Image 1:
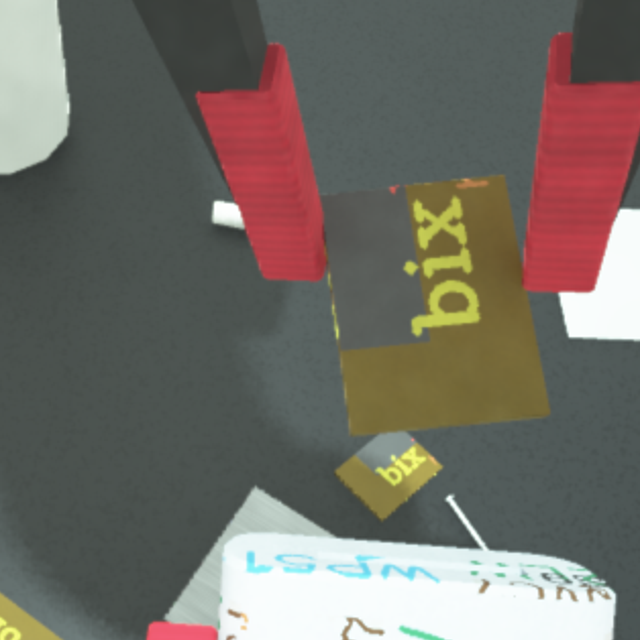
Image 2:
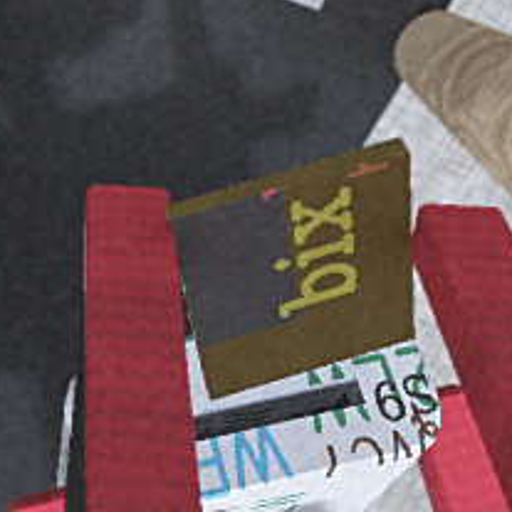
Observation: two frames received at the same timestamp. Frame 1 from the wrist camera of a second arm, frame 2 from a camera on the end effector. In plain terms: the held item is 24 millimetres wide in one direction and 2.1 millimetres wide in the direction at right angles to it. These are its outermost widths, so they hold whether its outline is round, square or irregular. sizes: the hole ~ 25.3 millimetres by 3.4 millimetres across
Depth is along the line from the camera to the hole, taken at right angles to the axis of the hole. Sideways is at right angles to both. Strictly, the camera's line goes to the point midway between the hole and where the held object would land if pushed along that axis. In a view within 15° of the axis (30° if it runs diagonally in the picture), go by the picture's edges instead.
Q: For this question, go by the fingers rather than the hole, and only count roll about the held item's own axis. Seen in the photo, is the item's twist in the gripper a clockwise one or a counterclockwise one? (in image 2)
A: It's a counterclockwise twist.
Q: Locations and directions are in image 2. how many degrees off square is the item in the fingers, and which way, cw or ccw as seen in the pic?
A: 14° ccw
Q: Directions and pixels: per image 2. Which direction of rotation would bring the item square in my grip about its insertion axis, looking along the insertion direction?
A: Clockwise
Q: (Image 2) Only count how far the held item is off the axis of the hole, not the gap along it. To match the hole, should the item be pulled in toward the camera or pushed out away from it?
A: Pulled in
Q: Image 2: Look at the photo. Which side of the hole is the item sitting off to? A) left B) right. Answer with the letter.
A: B
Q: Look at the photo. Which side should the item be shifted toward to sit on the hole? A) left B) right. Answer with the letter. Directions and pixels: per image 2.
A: A
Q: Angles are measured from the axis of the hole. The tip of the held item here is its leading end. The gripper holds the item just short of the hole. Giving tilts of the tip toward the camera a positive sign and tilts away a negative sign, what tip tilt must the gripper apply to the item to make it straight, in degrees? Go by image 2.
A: -3°
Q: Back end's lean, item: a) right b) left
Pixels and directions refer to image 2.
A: b
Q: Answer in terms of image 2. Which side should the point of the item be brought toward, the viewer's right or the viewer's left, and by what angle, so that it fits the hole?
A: The viewer's left, 19°
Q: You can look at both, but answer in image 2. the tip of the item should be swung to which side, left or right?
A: left
